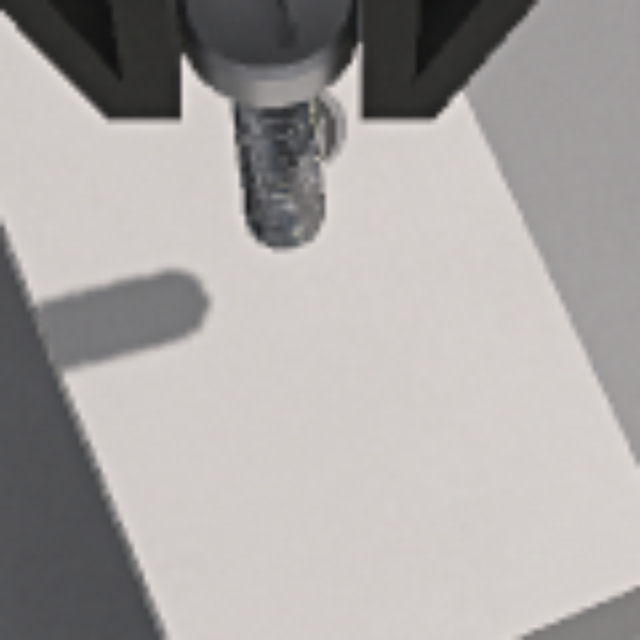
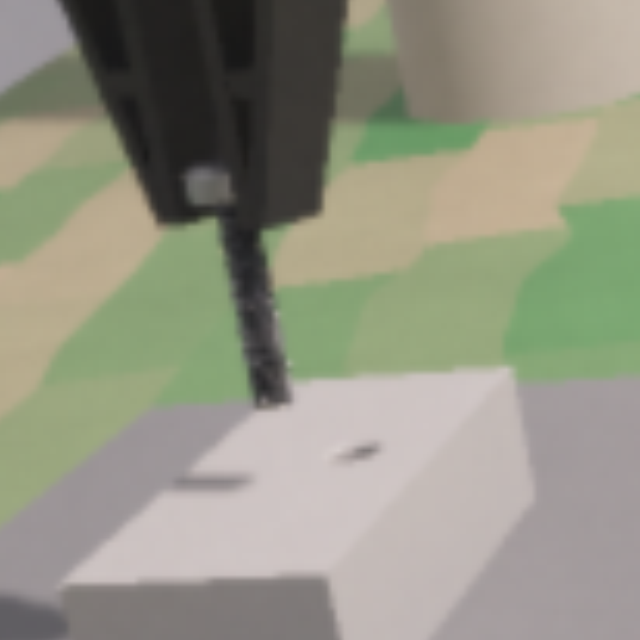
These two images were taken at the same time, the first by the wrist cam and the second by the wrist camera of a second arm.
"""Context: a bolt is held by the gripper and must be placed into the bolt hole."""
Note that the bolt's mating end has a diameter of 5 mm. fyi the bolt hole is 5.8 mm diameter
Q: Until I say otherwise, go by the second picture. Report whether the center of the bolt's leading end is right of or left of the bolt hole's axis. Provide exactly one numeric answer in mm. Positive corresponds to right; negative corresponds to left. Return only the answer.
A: -7.4
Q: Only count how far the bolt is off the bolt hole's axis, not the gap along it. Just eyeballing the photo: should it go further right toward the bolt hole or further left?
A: It should go further right.
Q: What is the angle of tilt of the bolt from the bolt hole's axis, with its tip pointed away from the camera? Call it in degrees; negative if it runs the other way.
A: -2
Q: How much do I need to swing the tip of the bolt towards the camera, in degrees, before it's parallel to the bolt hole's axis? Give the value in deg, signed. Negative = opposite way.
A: -2
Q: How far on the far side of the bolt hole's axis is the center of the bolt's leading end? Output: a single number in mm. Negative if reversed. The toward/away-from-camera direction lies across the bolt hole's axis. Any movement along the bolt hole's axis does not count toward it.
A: -6.2
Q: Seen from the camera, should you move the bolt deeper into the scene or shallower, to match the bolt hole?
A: Deeper
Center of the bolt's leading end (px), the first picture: [284, 214]
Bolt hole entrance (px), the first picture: [292, 127]
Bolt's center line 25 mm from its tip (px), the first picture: [269, 18]
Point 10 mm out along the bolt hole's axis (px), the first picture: [290, 63]
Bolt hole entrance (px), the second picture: [351, 451]
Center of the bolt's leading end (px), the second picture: [274, 403]
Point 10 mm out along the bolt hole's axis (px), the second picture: [334, 372]
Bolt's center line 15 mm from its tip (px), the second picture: [249, 275]
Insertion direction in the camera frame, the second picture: [0.13, 0.92, 0.36]
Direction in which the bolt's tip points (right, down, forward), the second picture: [0.12, 0.94, 0.32]
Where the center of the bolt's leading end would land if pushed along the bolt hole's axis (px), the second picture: [292, 481]
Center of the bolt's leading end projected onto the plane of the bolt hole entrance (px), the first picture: [287, 268]
